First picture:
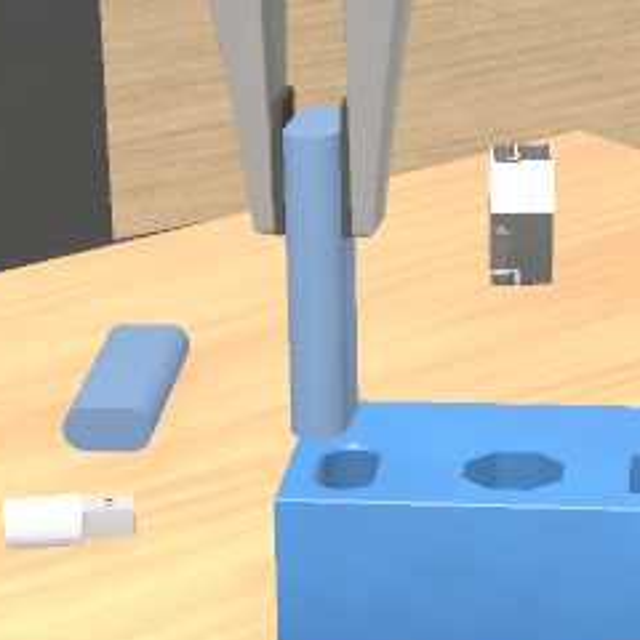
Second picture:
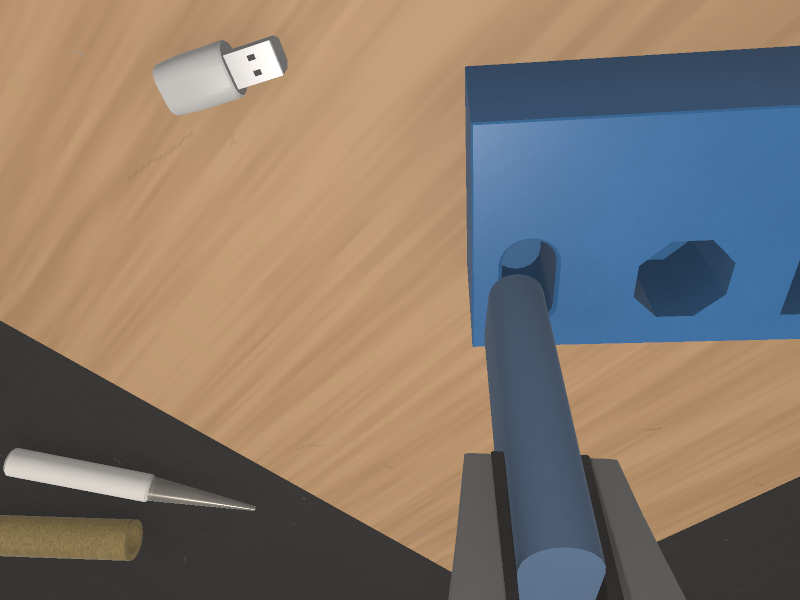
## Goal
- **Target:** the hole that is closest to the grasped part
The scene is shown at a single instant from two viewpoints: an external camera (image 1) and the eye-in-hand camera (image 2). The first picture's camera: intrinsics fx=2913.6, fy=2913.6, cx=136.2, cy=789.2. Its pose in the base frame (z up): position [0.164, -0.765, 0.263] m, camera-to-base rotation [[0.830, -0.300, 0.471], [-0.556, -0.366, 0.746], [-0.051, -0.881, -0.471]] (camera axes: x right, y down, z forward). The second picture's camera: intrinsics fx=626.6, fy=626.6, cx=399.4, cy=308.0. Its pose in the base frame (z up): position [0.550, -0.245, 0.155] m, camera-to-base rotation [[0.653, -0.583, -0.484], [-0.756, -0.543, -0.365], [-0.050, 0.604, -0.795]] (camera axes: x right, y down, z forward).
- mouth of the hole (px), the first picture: [347, 466]
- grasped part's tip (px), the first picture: [324, 419]
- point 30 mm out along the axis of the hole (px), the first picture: [345, 327]
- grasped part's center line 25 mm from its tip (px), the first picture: [322, 302]
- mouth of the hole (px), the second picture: [528, 285]
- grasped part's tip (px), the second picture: [512, 317]
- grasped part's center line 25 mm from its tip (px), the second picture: [525, 401]
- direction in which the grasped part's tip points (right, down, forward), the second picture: [0.05, -0.60, 0.80]
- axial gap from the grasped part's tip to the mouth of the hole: 11 mm
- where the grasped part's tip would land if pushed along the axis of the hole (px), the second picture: [508, 288]
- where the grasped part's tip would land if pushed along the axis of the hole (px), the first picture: [326, 467]
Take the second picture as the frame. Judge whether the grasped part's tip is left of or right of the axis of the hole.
left
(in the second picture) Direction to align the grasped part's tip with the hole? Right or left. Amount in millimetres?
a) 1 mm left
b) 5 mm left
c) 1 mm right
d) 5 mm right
d
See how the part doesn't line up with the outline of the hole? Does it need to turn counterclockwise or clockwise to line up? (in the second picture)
counterclockwise
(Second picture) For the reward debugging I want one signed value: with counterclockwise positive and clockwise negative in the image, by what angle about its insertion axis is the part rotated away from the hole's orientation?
-5°
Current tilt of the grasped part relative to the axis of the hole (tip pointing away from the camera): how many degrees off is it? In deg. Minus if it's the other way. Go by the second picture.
0
